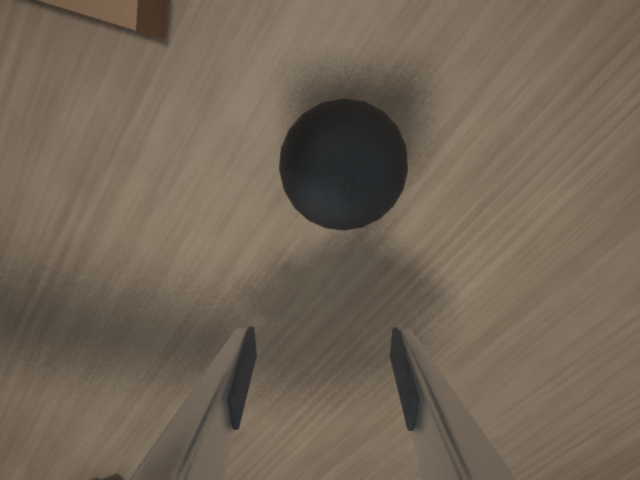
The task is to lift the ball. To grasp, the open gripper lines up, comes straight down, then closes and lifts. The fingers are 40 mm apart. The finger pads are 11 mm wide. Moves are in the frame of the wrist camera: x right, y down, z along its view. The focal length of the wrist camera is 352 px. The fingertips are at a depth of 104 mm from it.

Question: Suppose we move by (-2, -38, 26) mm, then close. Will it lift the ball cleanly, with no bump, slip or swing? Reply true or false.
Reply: false

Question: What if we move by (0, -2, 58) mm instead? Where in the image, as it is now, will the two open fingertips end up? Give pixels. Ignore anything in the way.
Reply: (278, 300) and (365, 300)

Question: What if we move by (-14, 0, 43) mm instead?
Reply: (240, 311) and (335, 311)
